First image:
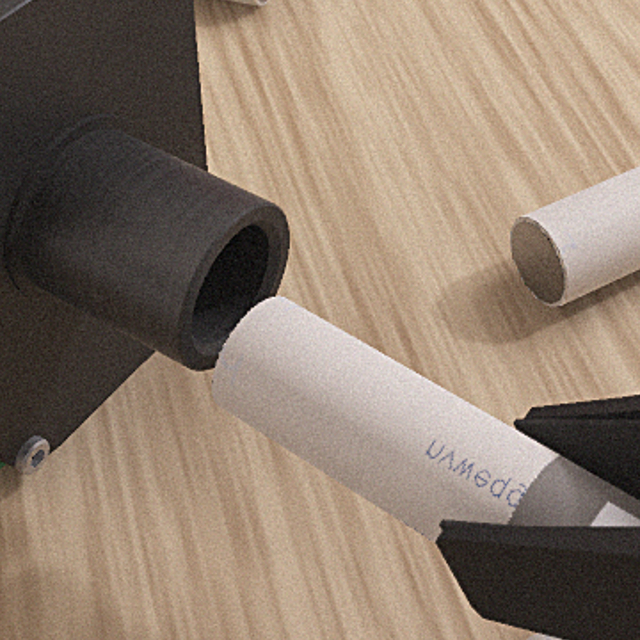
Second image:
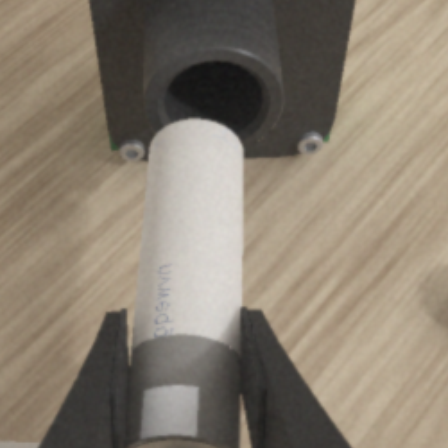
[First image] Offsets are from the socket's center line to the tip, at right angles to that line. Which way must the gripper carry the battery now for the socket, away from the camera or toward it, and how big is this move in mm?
Toward the camera, 4.0 mm.

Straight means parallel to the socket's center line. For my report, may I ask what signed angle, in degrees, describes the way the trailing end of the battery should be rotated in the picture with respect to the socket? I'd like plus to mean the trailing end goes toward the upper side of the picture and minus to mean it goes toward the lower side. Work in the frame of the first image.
+3°

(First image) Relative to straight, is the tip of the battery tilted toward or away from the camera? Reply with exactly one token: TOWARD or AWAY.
AWAY

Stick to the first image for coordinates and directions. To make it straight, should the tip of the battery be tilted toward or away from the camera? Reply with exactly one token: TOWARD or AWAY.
TOWARD

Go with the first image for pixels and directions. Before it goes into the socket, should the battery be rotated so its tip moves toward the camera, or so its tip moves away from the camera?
It should be rotated so its tip moves toward the camera.

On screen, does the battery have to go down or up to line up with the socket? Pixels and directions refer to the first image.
Up
